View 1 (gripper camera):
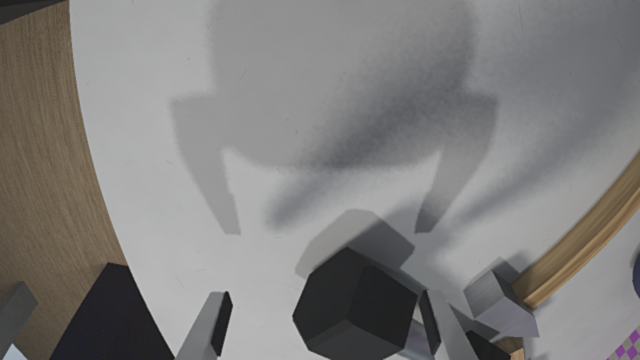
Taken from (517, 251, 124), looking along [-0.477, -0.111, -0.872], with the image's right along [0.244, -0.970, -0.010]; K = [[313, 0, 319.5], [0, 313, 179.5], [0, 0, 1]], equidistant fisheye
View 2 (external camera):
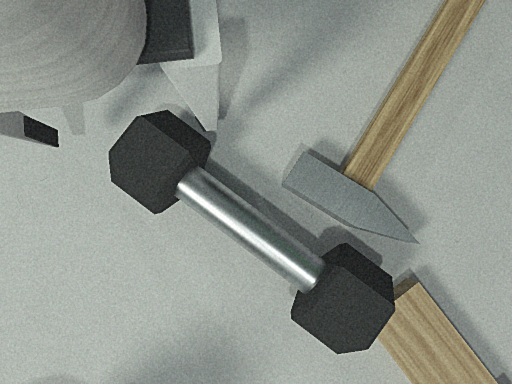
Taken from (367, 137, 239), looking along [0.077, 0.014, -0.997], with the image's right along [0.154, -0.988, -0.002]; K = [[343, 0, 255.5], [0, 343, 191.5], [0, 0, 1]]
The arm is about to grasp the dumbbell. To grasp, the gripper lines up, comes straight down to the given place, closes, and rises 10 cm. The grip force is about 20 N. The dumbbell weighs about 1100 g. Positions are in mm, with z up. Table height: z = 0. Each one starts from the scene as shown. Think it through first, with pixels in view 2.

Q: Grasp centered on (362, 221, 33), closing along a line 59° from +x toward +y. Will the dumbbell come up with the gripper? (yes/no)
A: Open fingertips: (64, 159) and (174, 251)
Their height above the table: 33 mm
Way in: clear.
Between the pads: nothing. They close 6 mm to the side of it.
Answer: no

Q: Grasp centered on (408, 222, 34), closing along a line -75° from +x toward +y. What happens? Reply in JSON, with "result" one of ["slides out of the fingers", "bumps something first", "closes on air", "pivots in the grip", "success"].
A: Open fingertips: (58, 138) and (202, 123)
Their height above the table: 34 mm
Way in: clear.
The fingers overlap it by 16 mm from their tips.
They meet a corner or a slope.
That's too steep for friction to hold.
Answer: {"result": "slides out of the fingers"}
